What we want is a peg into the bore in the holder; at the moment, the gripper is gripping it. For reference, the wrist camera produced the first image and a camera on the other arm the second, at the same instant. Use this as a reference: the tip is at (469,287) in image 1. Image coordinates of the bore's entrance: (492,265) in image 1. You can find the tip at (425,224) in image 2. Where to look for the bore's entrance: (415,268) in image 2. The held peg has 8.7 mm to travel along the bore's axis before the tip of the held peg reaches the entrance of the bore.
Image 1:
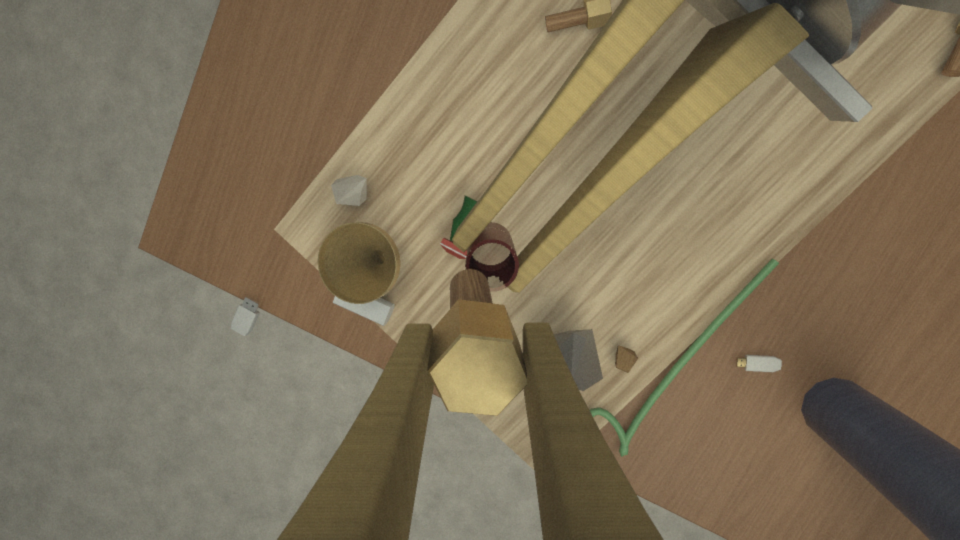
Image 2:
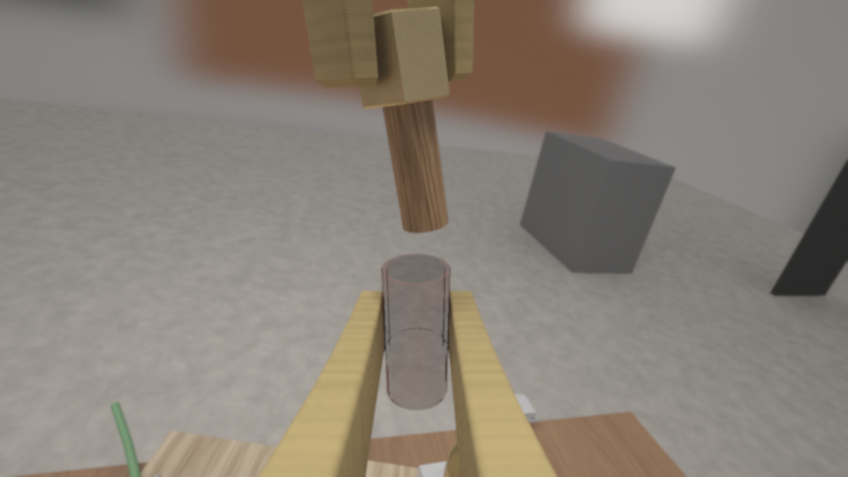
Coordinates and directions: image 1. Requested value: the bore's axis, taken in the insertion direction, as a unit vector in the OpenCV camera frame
[0.01, -0.24, 0.97]

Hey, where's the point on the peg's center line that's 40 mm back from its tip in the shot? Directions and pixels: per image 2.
(401,62)

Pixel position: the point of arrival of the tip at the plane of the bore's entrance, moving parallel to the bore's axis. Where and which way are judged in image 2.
(425,254)

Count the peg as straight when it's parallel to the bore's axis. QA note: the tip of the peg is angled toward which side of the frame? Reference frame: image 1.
Left

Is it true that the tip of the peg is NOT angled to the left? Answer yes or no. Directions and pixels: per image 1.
no

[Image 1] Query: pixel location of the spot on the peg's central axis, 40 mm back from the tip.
(477,354)

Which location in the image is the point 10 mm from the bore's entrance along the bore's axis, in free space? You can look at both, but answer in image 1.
(492,273)

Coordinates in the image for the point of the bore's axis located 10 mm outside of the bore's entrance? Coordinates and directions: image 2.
(415,232)

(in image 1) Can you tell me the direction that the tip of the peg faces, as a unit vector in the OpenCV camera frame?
[-0.07, -0.36, 0.93]

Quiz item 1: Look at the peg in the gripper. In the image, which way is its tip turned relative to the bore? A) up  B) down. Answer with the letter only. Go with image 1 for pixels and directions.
A

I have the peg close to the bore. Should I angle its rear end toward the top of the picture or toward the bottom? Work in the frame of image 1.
Top

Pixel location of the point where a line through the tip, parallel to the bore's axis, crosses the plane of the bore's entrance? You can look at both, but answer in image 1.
(470,280)

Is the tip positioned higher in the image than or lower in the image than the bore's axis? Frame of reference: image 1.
Lower

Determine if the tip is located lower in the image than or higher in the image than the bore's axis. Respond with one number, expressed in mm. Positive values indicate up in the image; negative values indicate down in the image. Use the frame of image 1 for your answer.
-5

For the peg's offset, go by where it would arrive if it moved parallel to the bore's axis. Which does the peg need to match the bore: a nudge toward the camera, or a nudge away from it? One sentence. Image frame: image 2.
It needs a nudge toward the camera.

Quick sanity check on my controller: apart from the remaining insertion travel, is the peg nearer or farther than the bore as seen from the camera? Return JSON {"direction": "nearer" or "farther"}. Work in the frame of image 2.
{"direction": "farther"}
